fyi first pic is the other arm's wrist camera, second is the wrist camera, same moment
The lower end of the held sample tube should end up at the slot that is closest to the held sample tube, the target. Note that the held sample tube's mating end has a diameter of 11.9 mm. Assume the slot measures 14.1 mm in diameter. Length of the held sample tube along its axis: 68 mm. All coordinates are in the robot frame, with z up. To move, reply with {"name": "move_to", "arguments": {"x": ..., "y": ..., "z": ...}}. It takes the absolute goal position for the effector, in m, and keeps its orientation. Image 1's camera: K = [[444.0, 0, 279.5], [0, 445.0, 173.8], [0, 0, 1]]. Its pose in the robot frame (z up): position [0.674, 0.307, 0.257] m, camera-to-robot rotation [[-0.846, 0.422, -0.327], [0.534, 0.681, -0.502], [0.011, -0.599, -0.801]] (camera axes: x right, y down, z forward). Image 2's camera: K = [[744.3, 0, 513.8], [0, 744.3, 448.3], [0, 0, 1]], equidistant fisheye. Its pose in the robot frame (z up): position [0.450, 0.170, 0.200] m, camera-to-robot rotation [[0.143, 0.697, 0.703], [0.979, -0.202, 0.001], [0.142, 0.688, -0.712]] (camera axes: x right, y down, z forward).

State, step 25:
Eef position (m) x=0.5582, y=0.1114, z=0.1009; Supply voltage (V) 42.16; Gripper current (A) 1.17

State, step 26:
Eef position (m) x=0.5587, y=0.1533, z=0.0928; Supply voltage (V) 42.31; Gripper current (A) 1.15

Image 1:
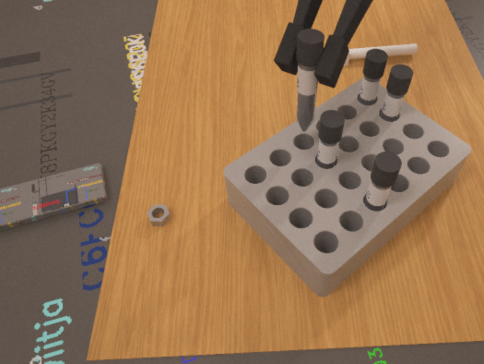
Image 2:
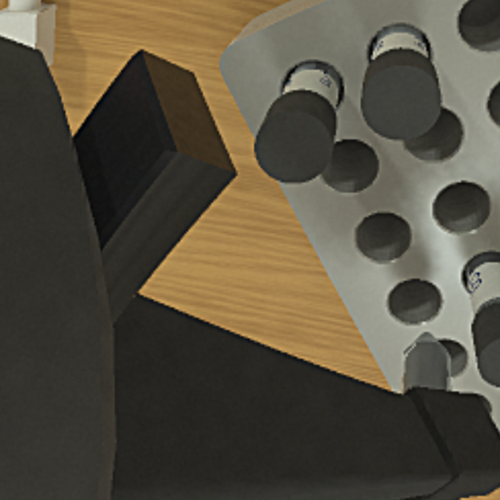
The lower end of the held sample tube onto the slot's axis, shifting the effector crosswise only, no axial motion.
{"name": "move_to", "arguments": {"x": 0.5563, "y": 0.1513, "z": 0.0928}}
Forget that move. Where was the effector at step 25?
x=0.5582, y=0.1114, z=0.1009
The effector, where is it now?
x=0.5587, y=0.1533, z=0.0928
